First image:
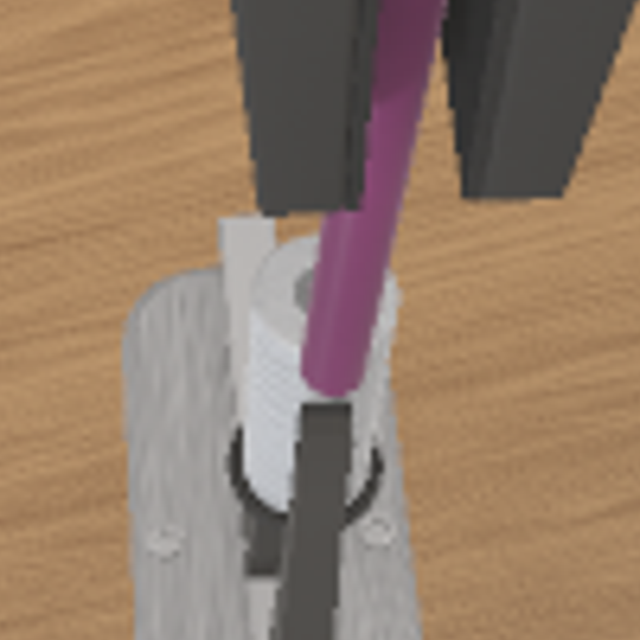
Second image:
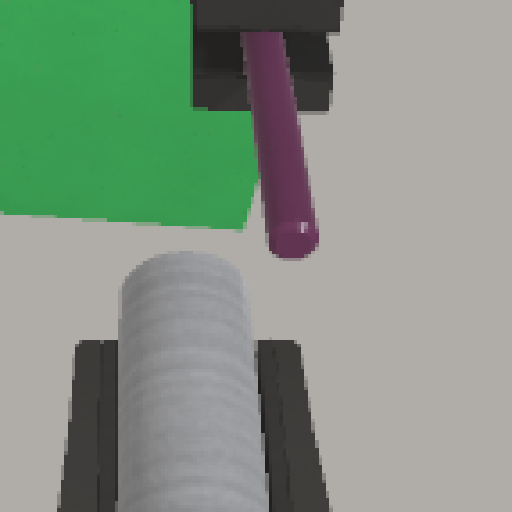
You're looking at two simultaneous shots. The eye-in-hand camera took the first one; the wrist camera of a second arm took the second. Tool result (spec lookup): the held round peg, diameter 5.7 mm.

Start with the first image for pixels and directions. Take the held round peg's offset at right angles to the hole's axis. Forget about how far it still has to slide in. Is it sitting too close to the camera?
Yes

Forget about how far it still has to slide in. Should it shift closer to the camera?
No

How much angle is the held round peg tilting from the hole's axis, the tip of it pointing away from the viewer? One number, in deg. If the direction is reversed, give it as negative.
0

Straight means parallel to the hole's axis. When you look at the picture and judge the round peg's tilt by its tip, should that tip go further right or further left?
The tip should go further right.

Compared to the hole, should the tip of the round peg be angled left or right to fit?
Right.
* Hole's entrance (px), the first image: (325, 292)
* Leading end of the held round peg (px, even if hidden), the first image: (331, 372)
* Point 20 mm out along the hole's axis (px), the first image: (341, 163)
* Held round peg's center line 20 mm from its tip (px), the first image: (355, 243)
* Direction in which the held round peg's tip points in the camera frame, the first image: [0.03, 0.49, 0.87]
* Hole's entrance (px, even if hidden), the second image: (184, 295)
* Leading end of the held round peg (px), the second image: (293, 245)
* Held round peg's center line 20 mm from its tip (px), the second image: (277, 135)
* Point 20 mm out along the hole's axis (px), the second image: (178, 171)
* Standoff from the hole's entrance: 6.4 mm
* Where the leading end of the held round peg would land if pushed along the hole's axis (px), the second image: (300, 288)
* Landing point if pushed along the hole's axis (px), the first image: (326, 408)

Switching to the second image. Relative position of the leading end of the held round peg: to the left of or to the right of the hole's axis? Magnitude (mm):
12.0 mm right

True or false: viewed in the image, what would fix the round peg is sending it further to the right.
False
